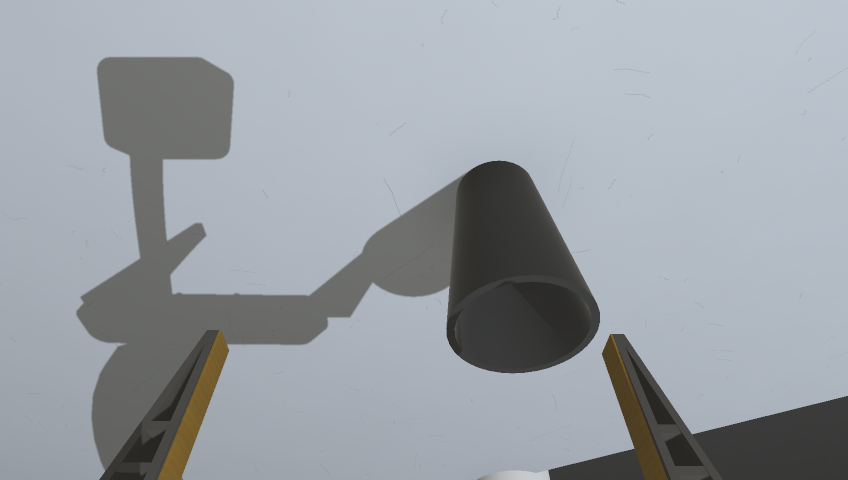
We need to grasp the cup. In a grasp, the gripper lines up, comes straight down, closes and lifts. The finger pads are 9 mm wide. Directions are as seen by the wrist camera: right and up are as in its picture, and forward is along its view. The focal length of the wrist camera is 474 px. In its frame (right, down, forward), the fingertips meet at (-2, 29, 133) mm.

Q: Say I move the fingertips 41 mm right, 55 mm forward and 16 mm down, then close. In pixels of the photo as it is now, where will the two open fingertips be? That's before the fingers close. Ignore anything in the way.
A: (388, 351) and (657, 354)

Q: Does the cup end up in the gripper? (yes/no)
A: no

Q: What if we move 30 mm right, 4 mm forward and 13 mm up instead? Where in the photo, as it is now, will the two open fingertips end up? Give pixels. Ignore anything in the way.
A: (334, 290) and (701, 294)

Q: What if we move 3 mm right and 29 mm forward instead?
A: (268, 321) and (580, 325)

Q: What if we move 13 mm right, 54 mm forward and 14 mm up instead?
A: (315, 275) and (585, 278)

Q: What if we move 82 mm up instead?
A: (225, 49) and (605, 55)

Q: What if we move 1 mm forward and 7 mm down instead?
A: (226, 365) and (604, 369)

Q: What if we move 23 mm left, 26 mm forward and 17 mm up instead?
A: (190, 273) and (509, 277)

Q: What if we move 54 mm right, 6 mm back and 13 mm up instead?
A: (419, 297) and (815, 301)

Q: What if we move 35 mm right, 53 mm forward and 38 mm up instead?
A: (371, 214) and (643, 217)
